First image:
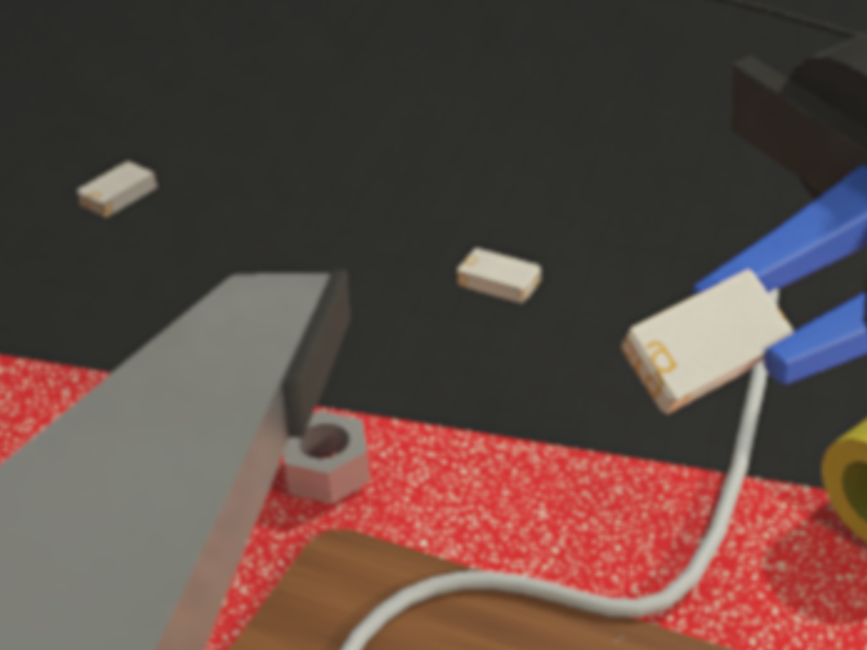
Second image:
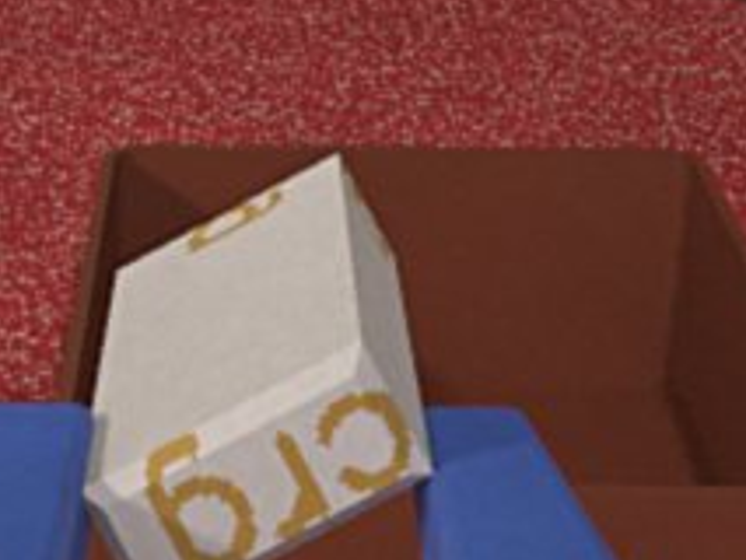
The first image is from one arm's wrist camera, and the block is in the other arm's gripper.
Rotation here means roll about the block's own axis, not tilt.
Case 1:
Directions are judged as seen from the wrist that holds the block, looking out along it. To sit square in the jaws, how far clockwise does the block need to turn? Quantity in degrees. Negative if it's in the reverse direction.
+29

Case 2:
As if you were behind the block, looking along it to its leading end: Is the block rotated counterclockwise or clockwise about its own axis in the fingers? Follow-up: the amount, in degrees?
counterclockwise, 29 degrees
